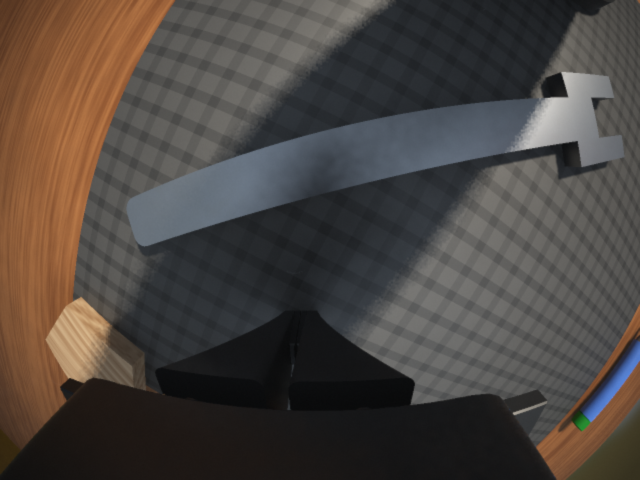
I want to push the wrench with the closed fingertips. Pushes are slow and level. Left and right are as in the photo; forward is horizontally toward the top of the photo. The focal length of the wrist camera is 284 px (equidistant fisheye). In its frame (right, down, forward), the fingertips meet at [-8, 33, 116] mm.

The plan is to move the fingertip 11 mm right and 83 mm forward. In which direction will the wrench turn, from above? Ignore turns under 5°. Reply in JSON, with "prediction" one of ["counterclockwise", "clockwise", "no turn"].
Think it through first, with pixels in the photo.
The push goes from [301, 319] to [329, 110].
In the photo, it goes mostly up.
The center of mass is at [459, 133].
The push's line passes left of the center of mass.
Pushing up, left of the center of mass, turns it clockwise.
Answer: {"prediction": "clockwise"}
